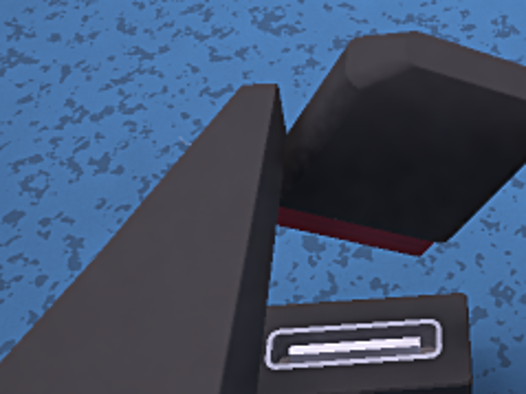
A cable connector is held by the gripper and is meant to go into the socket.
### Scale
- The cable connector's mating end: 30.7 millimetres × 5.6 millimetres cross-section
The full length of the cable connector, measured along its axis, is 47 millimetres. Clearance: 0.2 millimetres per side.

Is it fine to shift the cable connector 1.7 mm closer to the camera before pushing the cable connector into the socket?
Not yet. Swing the cable connector's upper end 26 deg left and 11 deg farther from the camera, pivoting on its tip. Then make that move, and guide it straight in.
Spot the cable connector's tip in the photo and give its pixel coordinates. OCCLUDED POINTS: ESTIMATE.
(340, 225)
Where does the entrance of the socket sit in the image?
(354, 343)
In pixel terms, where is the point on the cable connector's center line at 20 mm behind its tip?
(391, 165)
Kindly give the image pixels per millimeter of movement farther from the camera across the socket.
4.9
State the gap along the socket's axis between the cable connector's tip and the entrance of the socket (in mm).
35.1
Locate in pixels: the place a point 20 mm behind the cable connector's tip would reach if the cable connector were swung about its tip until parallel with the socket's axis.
(330, 147)
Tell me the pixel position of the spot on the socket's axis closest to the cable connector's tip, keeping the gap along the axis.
(340, 234)
